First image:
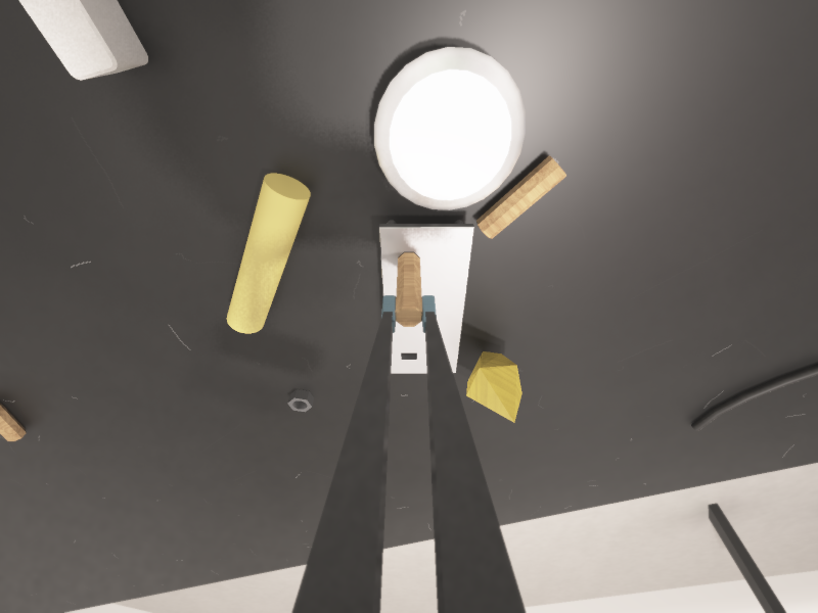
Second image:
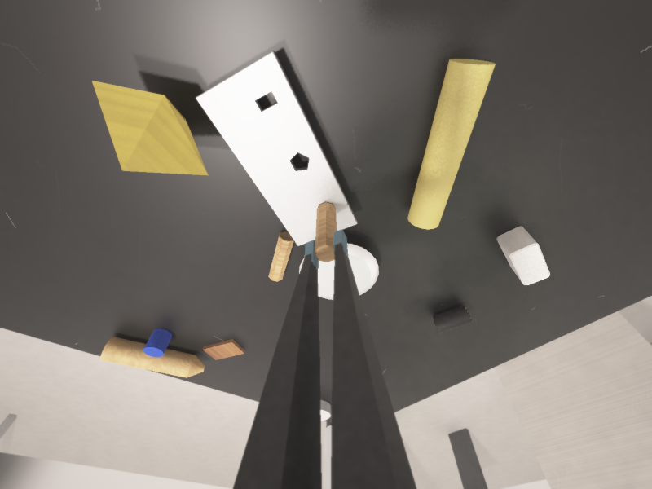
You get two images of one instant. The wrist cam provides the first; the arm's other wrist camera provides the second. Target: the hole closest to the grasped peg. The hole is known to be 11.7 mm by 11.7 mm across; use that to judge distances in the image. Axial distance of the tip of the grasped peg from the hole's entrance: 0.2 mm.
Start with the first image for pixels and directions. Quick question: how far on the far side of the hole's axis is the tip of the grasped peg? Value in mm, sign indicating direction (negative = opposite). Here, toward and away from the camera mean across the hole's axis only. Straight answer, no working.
0
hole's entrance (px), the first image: (409, 261)
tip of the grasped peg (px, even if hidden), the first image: (408, 261)
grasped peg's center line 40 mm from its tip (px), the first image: (408, 311)
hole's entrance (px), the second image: (326, 209)
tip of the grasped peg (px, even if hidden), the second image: (326, 210)
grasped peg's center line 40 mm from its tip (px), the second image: (326, 249)
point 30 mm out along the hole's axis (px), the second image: (326, 238)
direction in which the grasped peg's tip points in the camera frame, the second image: [0.00, -0.63, 0.78]
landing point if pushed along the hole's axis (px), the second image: (326, 209)
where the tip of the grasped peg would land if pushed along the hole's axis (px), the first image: (408, 261)
